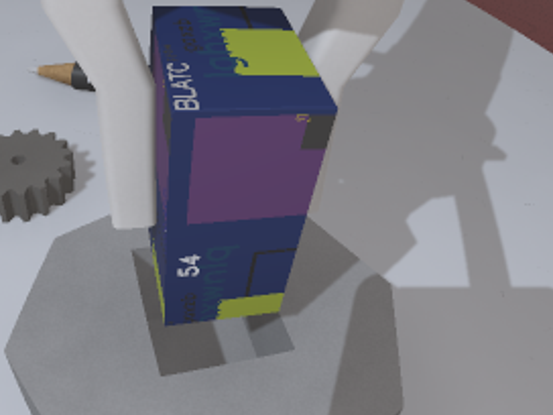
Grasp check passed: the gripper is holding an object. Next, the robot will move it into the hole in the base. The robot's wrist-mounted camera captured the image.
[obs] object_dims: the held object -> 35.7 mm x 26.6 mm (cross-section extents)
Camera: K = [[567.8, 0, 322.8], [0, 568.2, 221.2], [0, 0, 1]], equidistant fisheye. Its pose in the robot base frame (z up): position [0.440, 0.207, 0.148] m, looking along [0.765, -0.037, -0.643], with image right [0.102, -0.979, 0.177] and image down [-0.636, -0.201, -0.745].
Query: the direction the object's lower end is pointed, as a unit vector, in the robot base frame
[0.08, 0.05, -1.00]
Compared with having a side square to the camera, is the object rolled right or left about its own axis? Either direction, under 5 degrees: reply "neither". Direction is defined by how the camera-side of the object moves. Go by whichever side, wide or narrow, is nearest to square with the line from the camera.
Right
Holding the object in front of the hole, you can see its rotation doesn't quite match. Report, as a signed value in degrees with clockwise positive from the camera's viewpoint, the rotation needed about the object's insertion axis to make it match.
-3 degrees
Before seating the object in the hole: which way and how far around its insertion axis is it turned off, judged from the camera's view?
clockwise 3°
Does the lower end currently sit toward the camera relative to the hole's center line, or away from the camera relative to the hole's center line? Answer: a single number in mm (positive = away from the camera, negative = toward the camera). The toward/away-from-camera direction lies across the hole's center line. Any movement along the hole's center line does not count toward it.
1
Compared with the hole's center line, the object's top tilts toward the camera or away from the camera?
Toward
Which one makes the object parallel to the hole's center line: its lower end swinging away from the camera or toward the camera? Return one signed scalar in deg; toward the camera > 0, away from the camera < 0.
5
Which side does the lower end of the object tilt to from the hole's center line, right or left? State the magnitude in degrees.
Left, 2 degrees
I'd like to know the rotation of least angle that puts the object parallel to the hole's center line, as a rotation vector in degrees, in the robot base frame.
[-3, 5, 0]
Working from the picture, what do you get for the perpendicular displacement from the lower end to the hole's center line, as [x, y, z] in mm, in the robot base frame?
[-0.9, -0.5, 0.0]
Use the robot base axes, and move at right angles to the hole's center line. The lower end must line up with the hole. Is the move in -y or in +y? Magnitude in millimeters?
-y, 1 mm
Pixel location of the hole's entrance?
(207, 297)
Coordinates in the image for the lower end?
(207, 258)
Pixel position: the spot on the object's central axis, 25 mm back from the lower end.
(216, 184)
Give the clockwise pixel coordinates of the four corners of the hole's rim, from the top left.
(131, 249), (245, 233), (295, 349), (160, 376)
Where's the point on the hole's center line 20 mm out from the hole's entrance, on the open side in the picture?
(210, 241)
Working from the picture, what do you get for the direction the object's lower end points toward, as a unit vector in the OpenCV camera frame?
[-0.22, 0.68, 0.70]
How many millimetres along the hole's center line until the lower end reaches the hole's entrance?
13 mm
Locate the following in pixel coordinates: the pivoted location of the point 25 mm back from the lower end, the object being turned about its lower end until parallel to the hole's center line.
(212, 177)
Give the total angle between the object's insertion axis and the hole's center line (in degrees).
6 degrees
